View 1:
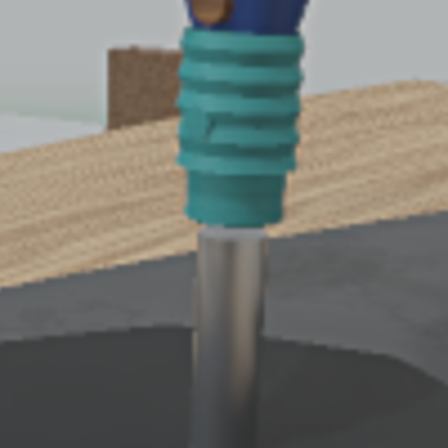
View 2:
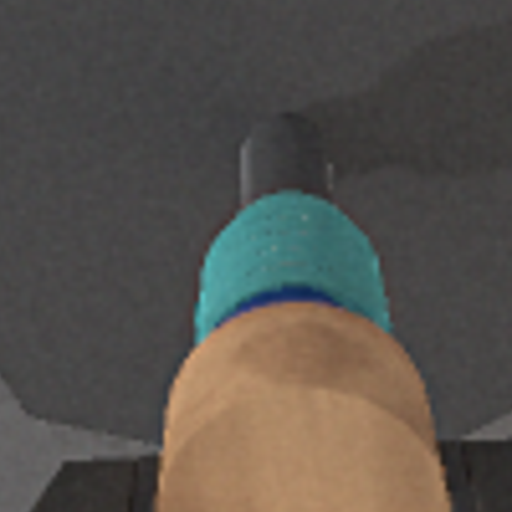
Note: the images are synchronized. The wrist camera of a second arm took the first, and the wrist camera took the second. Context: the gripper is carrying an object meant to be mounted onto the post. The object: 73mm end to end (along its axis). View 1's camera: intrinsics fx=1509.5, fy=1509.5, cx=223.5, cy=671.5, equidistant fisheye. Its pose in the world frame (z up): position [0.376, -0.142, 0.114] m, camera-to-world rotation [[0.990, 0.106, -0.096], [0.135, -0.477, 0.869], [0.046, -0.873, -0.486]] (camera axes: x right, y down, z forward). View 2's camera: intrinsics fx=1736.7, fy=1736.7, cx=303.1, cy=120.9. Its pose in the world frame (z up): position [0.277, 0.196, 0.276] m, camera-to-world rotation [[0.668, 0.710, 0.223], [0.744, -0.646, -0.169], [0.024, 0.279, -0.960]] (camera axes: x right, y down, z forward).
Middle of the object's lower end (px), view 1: (234, 218)
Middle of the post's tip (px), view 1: (233, 232)
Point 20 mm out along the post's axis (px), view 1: (238, 130)
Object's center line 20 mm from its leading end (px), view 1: (239, 115)
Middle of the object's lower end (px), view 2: (290, 257)
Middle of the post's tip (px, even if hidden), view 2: (290, 250)
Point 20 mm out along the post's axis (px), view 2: (292, 305)
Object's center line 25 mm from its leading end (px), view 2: (293, 329)
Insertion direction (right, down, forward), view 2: [-0.02, -0.28, 0.96]
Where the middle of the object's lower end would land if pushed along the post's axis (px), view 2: (290, 250)
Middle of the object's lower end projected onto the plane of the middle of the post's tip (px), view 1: (233, 232)
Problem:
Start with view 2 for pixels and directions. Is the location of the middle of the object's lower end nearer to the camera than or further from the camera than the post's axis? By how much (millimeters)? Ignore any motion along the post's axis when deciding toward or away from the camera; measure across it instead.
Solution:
0.0 mm
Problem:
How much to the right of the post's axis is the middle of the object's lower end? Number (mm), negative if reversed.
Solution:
0.0
